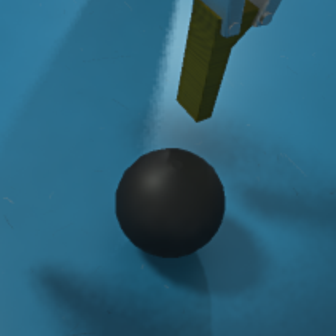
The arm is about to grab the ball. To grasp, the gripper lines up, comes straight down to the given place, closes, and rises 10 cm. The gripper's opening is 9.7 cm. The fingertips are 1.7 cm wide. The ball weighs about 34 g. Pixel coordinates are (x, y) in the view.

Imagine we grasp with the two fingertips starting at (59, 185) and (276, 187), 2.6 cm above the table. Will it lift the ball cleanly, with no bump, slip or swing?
Yes
